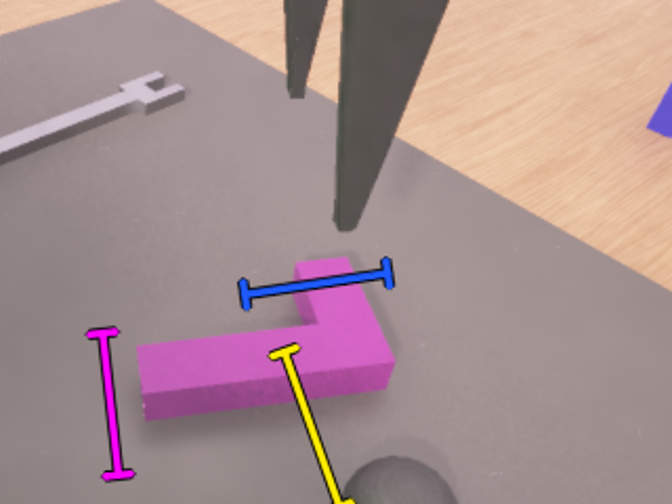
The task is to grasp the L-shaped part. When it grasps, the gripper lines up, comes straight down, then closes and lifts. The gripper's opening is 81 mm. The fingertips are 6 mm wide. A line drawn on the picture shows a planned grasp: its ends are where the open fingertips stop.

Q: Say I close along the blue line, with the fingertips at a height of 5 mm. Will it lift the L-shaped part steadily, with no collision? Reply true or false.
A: true
